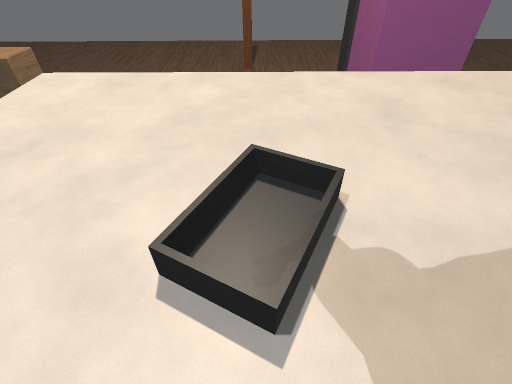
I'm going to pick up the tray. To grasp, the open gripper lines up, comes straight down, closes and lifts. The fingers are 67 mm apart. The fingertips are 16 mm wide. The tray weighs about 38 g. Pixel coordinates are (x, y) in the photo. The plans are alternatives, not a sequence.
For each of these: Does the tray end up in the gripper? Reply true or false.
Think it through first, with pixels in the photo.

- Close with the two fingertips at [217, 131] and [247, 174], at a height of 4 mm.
Way in: a finger hits the tray at [241, 153].
Answer: false

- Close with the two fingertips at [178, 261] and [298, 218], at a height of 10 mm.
Way in: a finger hits the tray at [169, 233].
Answer: false

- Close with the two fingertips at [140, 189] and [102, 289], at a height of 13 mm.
Way in: clear.
Between the pads: nothing. They close 11 mm to the side of it.
Answer: false

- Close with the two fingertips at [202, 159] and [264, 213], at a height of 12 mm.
Way in: clear.
The fingers overlap it by 10 mm from their tips.
Width at the pads: 10 mm
Once gripped, the pads press on it head-on.
Weight: about 38 g
Center of mass: [260, 221], 34 mm horizontally from the middle of where it's gripped
The pads can hold that.
Answer: true

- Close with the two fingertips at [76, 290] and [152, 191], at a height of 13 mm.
Way in: clear.
Between the pads: nothing. They close 16 mm to the side of it.
Answer: false
